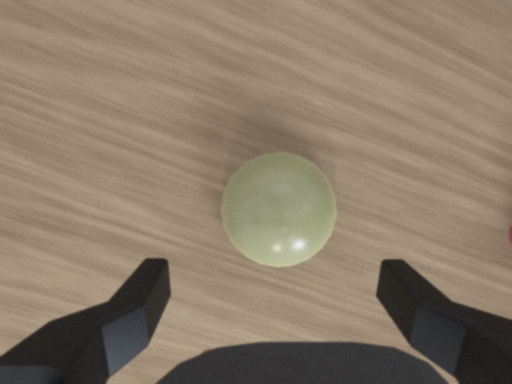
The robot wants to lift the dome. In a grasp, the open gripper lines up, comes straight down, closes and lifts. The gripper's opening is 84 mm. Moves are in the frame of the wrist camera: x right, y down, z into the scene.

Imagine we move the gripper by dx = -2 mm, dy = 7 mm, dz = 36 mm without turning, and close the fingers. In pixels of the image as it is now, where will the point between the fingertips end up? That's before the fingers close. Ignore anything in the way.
(265, 271)

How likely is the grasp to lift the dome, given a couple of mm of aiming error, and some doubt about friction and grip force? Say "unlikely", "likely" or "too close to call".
unlikely

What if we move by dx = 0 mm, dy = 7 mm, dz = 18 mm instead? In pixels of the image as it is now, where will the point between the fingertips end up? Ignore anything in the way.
(272, 281)

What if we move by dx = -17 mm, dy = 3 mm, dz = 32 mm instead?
(237, 265)

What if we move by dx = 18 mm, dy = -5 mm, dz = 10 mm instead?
(314, 261)

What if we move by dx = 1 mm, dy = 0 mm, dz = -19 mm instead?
(281, 298)

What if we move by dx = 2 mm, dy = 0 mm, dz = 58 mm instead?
(272, 248)

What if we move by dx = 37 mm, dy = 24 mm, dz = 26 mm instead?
(345, 309)

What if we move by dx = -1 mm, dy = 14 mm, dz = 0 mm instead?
(271, 313)

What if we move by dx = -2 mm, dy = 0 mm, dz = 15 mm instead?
(267, 268)
